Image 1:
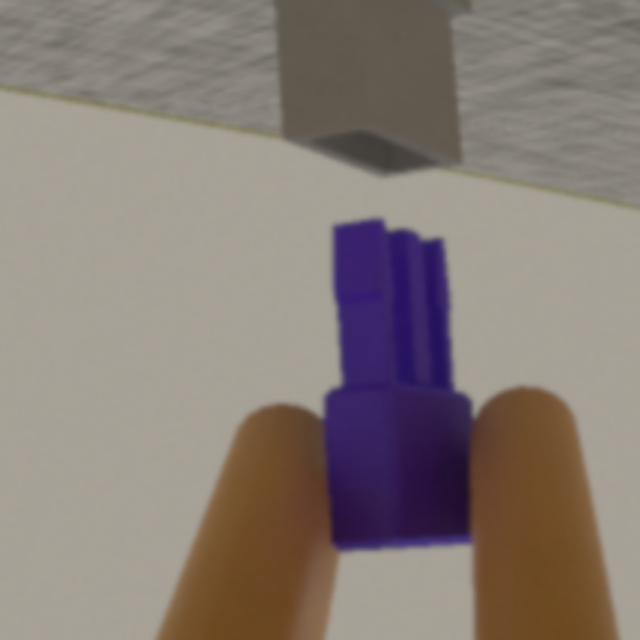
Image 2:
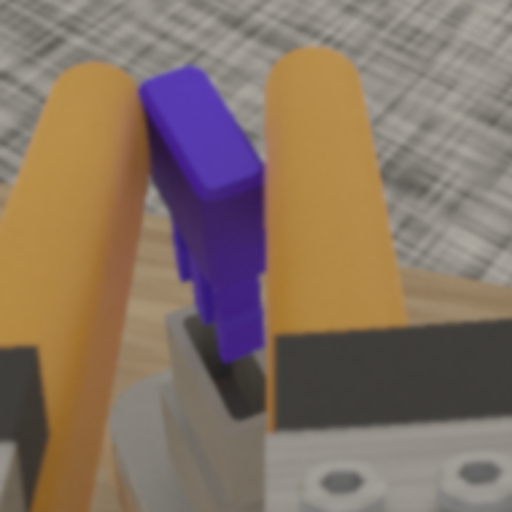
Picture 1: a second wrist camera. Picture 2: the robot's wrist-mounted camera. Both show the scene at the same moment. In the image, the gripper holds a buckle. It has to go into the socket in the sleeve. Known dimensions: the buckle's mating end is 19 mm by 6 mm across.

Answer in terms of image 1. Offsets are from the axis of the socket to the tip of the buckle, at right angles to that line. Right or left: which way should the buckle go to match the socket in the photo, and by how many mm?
Left, 0.9 mm

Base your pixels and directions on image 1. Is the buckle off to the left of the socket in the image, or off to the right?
It's off to the right.

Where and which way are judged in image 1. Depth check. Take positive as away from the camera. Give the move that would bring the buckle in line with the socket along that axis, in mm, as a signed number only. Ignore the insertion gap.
-2.2
